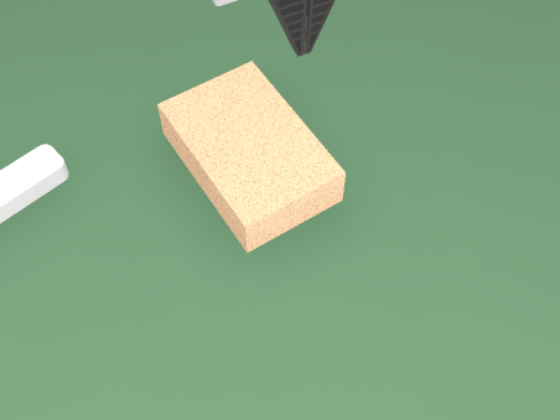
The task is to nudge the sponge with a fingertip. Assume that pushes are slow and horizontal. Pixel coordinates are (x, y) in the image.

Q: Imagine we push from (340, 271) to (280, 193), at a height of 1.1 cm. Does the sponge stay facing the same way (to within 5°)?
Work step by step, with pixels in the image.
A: In the image, it goes mostly up.
The center of mass is at (249, 152).
The push's line passes through the center of mass.
Pushing up, through the center of mass, slides it with almost no turn.
Answer: Yes
